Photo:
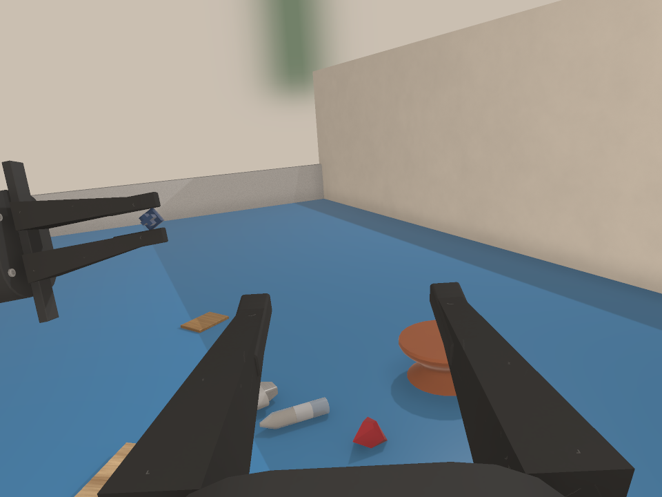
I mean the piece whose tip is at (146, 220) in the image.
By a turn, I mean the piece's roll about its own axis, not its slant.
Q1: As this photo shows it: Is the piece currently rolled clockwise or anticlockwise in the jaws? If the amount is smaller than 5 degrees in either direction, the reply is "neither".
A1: Anticlockwise

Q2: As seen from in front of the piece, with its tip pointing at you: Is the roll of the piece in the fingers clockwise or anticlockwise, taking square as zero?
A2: Anticlockwise

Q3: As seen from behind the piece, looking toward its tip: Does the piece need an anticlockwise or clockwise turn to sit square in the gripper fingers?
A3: Anticlockwise

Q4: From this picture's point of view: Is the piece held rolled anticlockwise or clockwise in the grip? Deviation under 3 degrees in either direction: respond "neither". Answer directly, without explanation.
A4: Anticlockwise
